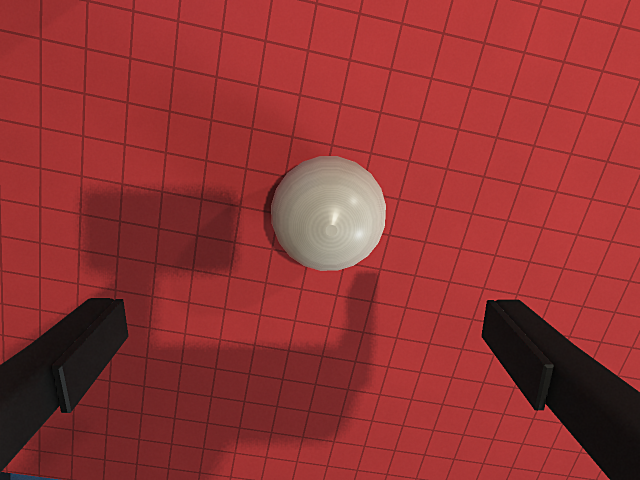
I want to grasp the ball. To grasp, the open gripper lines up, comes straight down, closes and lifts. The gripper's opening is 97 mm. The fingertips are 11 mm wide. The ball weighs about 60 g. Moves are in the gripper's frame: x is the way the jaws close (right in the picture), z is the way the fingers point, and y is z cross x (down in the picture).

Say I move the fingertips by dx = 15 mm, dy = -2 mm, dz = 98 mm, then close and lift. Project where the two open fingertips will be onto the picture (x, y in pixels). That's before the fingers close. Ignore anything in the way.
(239, 215) and (437, 217)

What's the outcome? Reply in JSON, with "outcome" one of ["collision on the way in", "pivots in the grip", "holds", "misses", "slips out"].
{"outcome": "holds"}

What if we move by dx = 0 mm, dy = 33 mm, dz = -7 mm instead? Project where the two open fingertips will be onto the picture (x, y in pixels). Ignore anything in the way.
(131, 436) and (477, 434)

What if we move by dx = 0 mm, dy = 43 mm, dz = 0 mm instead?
(144, 443) and (464, 441)
